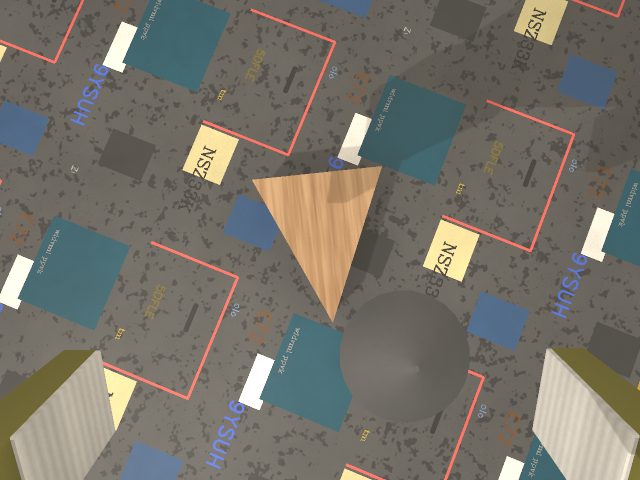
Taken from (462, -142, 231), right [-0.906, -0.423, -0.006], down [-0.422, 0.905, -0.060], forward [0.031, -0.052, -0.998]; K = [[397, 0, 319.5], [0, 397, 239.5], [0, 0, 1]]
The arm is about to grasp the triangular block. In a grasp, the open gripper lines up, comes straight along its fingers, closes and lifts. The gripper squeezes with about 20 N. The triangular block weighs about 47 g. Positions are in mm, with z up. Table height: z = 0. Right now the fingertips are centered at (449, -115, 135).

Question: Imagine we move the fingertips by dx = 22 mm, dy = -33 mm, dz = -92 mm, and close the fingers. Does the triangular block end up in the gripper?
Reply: No
